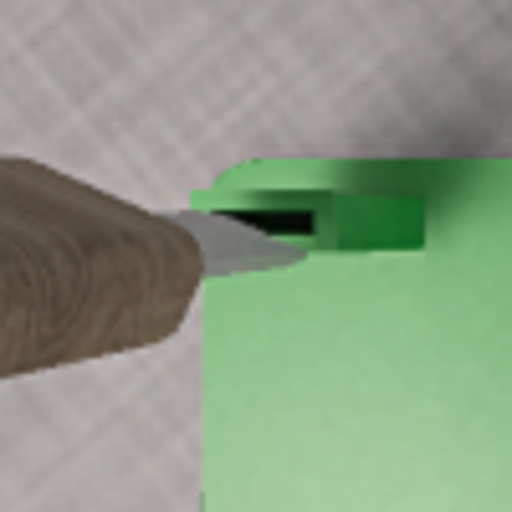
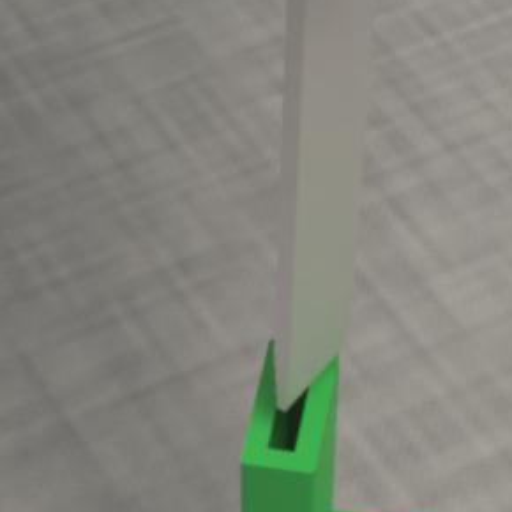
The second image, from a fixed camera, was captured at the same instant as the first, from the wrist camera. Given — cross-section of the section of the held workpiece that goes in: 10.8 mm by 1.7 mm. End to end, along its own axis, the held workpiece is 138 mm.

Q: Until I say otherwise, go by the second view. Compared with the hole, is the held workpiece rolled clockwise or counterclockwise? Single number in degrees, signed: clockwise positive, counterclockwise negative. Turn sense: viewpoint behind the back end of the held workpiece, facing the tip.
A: 24
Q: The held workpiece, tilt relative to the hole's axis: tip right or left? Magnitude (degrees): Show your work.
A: Tip at (311, 376)
30 mm back along its center line: (324, 141)
If it were straight, that would be at (318, 142)
The difference has a component of 6.0 px right
At about 11.81 px/mm, that's 6.0 / 11.81 = 0.5 mm
Its back end leans asin(0.5 / 30) = 1° that way, so its tip points left
Answer: 1 deg left
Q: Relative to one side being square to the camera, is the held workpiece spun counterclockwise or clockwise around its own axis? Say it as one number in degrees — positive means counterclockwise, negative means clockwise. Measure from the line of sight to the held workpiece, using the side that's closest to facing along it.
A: -31
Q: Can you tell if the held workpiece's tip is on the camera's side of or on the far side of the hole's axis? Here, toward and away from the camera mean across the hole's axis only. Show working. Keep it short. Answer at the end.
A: The second view: tip at (311, 376), hole at (291, 404)
The first view: tip at (264, 237), hole at (262, 222)
Let g be the gap along the axis, d the offset away from the second view's camera, and s the offset to the right in the second view
s ≈ 1.8 mm
In the second view it looks 2.7 mm out along the axis: 0.65 g + 0.76 d - 0.01 s = 2.7
In the first view it looks -0.2 mm out along the axis: 0.26 g - 0.95 d - 0.16 s = -0.2
Solving: g = 3.2 mm, d = 0.8 mm
Answer: Far side
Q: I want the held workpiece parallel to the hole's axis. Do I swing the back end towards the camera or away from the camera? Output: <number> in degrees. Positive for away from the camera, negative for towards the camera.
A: 0
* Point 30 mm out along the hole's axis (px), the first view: (179, 221)
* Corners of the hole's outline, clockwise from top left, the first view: (209, 210), (315, 210), (315, 234), (209, 234)
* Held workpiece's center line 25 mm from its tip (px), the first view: (198, 242)
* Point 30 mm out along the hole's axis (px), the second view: (296, 176)
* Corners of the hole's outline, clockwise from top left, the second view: (288, 357), (315, 361), (294, 452), (266, 448)
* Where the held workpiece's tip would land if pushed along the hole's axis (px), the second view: (310, 398)
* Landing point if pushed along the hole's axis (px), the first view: (271, 237)
